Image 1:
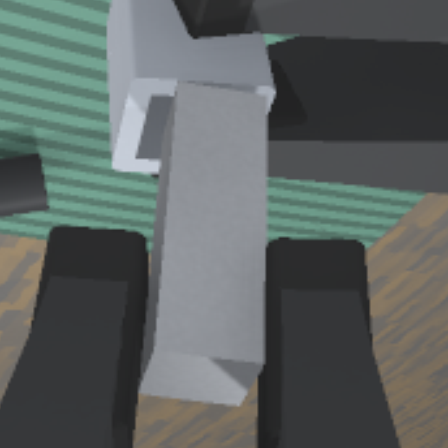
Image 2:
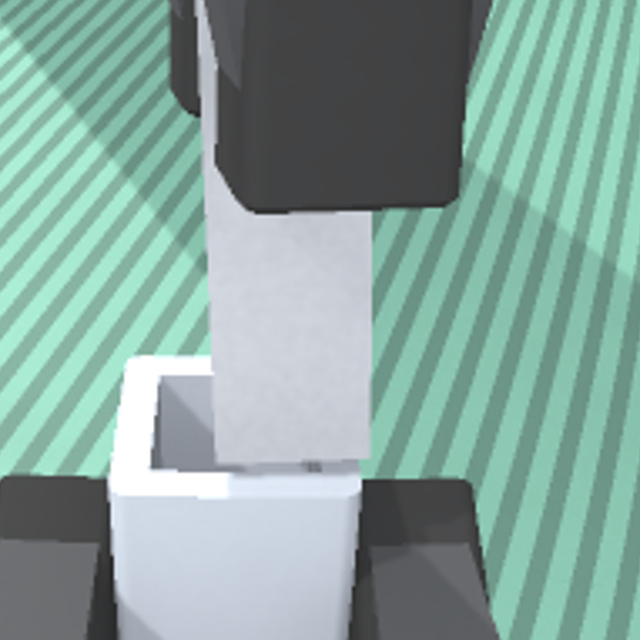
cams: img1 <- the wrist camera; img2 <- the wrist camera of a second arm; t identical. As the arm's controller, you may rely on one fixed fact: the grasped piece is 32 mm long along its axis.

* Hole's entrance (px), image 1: (191, 130)
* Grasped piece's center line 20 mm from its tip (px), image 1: (205, 269)

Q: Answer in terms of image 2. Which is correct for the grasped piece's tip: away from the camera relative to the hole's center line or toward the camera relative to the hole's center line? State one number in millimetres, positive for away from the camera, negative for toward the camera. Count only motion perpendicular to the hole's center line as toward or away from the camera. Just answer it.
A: -1.6
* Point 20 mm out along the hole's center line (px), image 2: (238, 159)
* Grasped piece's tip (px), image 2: (289, 425)

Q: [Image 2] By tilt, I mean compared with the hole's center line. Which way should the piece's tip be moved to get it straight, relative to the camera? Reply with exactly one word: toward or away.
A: away
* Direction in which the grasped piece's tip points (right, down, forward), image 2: [0.04, 0.97, 0.25]
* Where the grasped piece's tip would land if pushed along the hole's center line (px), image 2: (289, 436)
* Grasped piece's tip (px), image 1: (213, 117)
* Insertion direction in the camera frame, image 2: [0.01, 0.92, 0.38]
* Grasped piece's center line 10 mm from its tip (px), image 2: (287, 290)
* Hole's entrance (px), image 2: (235, 421)

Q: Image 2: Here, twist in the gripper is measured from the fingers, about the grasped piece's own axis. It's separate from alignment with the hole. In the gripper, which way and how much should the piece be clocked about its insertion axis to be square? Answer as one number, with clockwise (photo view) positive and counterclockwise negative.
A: -10°

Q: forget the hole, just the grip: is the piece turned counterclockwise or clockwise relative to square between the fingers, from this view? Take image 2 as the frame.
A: clockwise
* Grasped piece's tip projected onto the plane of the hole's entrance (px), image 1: (212, 110)
